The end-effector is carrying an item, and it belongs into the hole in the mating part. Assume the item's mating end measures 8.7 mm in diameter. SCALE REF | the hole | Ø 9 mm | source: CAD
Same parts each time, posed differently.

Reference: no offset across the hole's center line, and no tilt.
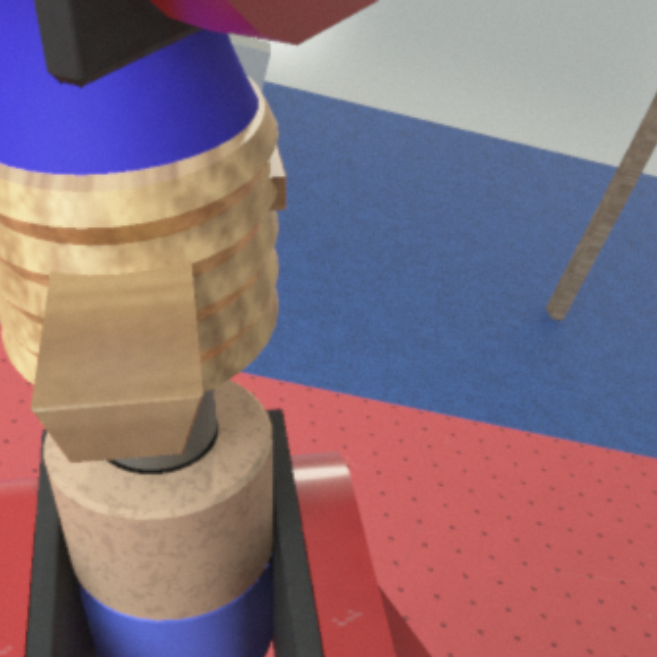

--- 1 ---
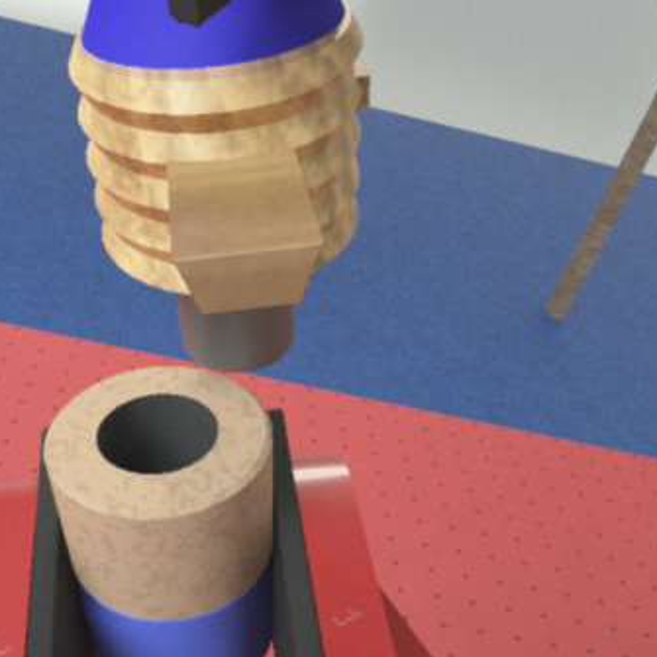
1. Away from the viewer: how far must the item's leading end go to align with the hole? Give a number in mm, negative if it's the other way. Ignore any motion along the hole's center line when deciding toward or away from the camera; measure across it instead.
-7.9

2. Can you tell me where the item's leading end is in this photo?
(239, 340)

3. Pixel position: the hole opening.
(157, 432)

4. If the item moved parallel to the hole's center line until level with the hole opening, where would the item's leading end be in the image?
(240, 359)

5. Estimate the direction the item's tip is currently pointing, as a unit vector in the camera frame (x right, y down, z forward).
[0.10, 0.70, 0.70]

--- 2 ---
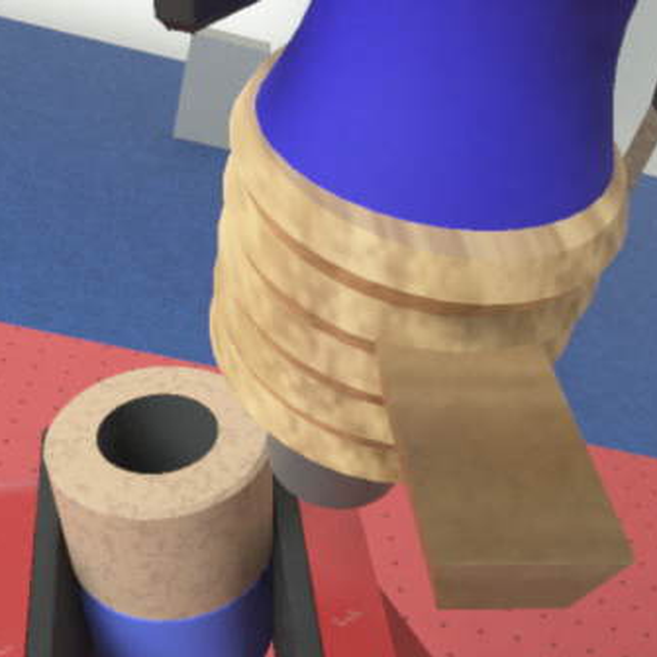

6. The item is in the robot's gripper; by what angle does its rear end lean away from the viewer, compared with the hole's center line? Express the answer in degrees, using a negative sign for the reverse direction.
-7

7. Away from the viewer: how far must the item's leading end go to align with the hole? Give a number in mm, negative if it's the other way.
+6.5

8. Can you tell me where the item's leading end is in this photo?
(332, 458)

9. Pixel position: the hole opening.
(157, 432)

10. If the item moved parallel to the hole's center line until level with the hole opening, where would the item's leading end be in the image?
(330, 486)

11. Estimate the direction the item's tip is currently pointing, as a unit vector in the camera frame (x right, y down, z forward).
[-0.08, 0.61, 0.79]

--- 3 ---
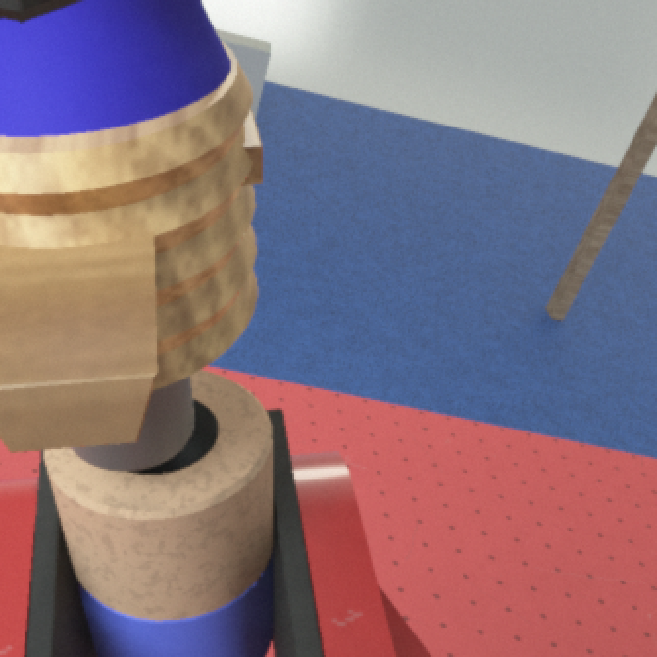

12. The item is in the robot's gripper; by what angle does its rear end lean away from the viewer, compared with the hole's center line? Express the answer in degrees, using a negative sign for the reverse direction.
+1

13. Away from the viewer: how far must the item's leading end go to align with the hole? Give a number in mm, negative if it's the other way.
+2.9

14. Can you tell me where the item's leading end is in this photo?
(131, 430)

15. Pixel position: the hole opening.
(157, 432)

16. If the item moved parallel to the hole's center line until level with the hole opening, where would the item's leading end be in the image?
(136, 461)

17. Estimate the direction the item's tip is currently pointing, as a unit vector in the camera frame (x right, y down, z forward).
[0.06, 0.72, 0.69]

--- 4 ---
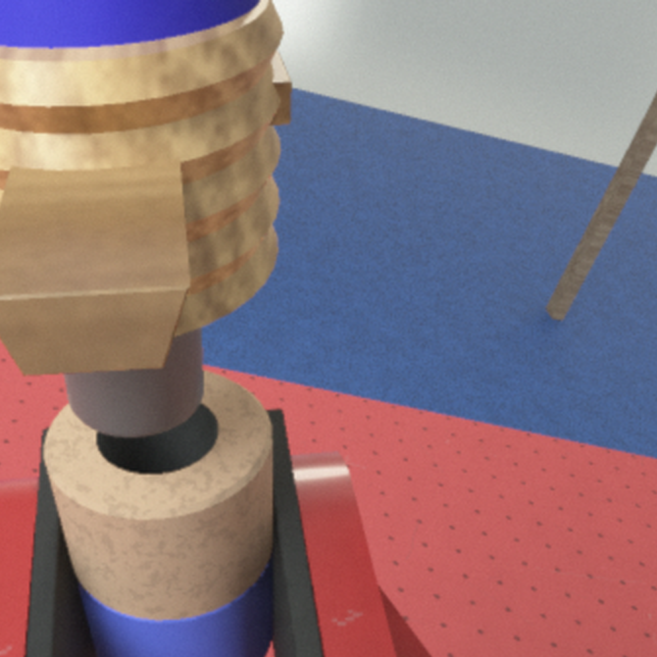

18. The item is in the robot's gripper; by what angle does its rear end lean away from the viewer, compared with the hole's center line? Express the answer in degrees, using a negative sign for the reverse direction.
+2

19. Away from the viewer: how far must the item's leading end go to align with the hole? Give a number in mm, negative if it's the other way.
+3.6

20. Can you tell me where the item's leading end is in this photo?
(136, 396)

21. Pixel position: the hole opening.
(157, 432)

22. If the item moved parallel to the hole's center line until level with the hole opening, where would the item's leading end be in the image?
(147, 467)

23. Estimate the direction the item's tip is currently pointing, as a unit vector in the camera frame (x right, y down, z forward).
[0.03, 0.74, 0.68]

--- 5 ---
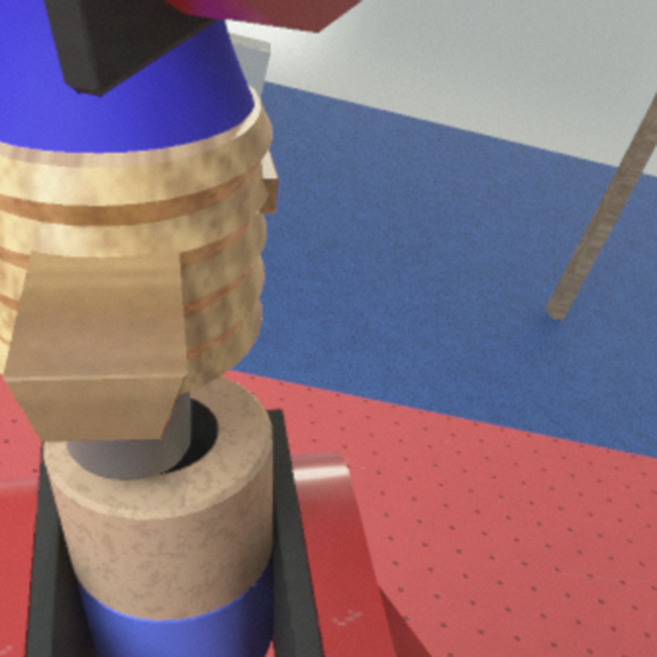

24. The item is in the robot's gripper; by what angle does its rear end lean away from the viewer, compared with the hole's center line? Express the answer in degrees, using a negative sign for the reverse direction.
+3

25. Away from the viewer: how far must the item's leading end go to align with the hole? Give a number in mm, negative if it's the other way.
+1.9

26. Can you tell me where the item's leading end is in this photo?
(128, 441)

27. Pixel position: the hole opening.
(157, 432)

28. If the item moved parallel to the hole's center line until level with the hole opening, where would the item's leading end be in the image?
(130, 453)

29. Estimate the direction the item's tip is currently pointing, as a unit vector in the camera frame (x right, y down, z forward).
[-0.01, 0.75, 0.66]

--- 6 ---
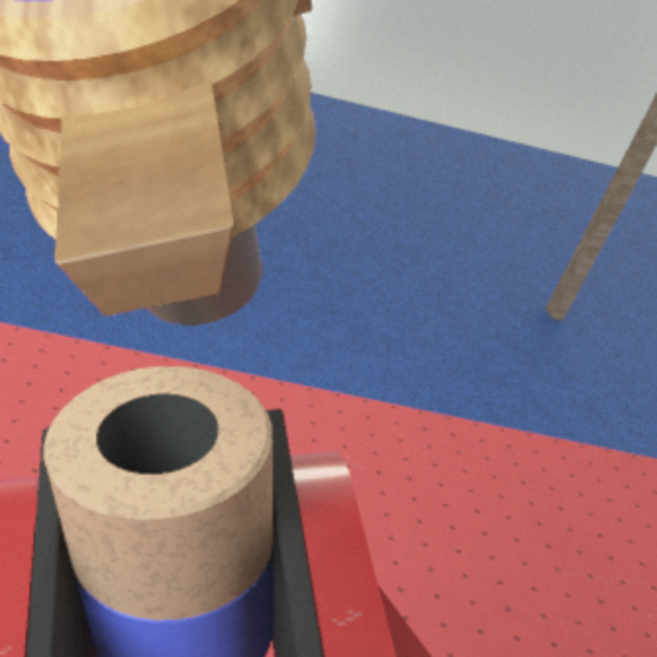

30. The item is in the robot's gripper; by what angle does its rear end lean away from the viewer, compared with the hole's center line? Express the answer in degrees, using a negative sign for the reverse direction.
-8

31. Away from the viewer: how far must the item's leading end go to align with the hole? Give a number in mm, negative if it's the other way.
-4.9

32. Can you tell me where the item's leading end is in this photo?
(201, 283)

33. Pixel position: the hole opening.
(157, 432)

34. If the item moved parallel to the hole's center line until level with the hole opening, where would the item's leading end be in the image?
(209, 384)

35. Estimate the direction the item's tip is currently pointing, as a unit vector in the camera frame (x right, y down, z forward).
[0.19, 0.58, 0.79]

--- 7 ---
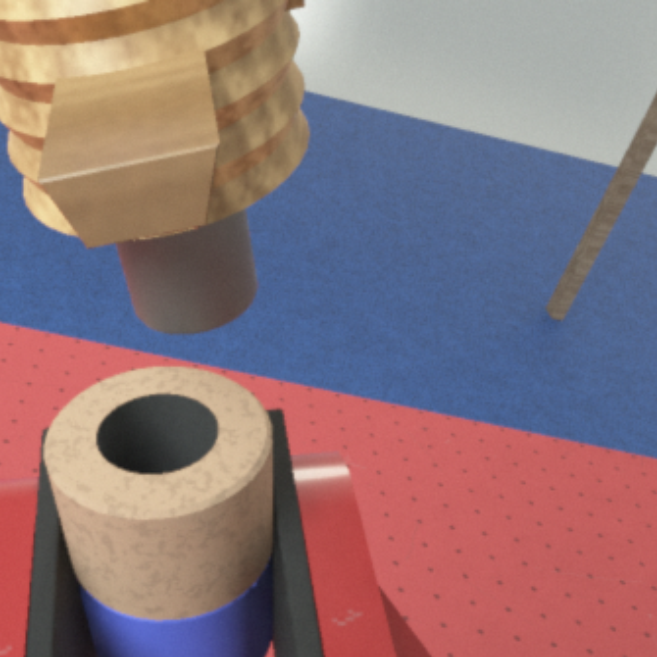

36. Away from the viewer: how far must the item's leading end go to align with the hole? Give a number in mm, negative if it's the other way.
-4.1

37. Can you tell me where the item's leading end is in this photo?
(196, 299)

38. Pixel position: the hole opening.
(157, 432)

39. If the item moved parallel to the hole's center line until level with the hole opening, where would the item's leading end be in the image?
(204, 392)

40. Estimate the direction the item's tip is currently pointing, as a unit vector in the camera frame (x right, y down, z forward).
[0.18, 0.69, 0.70]
